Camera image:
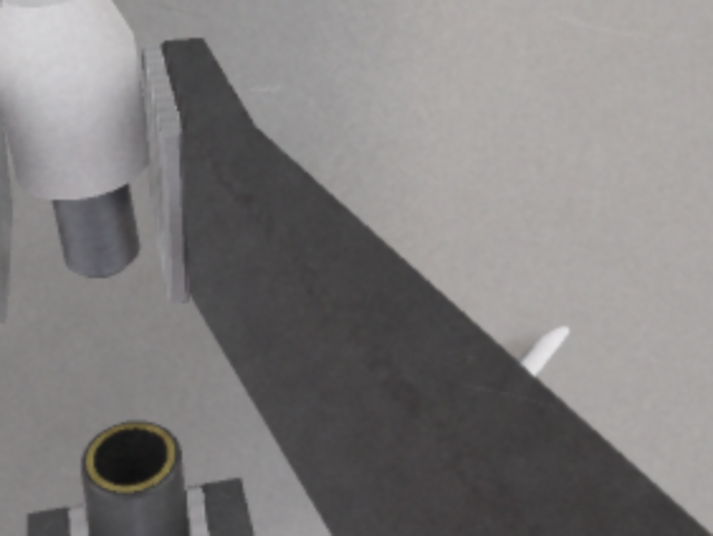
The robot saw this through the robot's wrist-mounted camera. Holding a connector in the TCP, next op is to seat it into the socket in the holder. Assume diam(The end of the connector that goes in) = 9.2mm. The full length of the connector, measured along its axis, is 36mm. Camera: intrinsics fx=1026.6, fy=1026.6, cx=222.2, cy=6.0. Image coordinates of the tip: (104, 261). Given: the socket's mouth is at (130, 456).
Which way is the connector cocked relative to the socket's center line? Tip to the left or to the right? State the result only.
Right
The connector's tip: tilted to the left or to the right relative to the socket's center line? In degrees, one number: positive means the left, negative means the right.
-4
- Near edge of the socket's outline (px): (134, 485)
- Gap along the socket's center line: 29 mm
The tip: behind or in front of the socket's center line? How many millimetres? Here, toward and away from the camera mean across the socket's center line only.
2 mm behind
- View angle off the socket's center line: 45°
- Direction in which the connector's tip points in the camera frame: [0.12, 0.92, 0.38]
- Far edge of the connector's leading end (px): (102, 246)
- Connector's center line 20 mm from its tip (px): (75, 115)
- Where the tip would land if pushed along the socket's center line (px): (125, 444)
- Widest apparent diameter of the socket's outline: 76 px
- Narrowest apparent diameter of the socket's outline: 57 px
